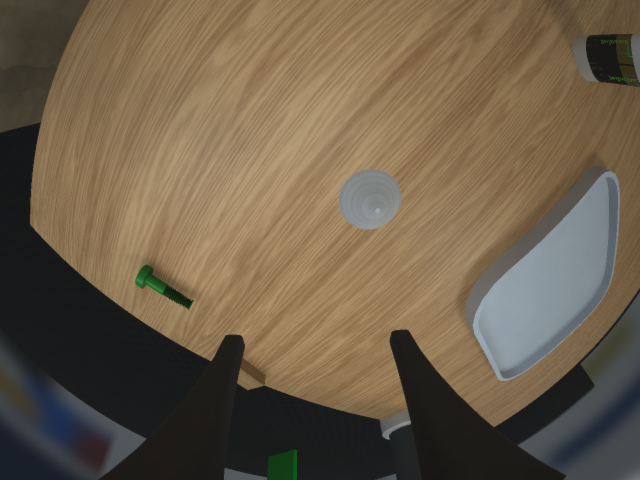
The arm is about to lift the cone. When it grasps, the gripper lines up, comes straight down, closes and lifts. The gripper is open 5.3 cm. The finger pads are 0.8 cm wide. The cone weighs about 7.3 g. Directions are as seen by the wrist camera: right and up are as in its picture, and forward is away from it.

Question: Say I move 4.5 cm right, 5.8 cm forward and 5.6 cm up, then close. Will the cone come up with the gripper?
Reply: No.

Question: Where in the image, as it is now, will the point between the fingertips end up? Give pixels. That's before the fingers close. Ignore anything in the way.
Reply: (396, 205)

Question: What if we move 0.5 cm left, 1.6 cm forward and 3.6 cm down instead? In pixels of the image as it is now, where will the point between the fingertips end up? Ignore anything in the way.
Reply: (307, 397)

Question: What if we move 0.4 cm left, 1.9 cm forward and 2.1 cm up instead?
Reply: (308, 274)
